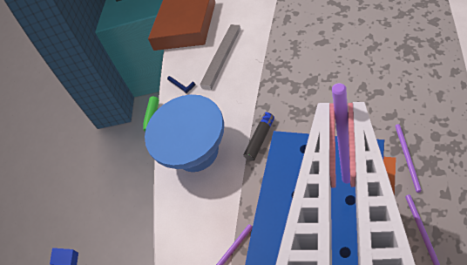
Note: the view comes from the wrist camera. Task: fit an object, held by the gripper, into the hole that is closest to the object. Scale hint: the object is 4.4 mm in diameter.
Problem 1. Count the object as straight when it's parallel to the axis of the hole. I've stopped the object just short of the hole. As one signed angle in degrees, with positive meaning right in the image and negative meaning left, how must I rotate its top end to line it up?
2°

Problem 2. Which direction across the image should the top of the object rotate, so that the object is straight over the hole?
Right

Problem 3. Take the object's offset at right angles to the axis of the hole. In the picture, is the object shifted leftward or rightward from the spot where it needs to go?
It's shifted leftward.

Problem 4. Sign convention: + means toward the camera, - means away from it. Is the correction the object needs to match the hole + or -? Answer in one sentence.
The correction is +.

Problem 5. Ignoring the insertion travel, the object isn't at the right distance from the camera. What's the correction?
Bring it closer to the camera.
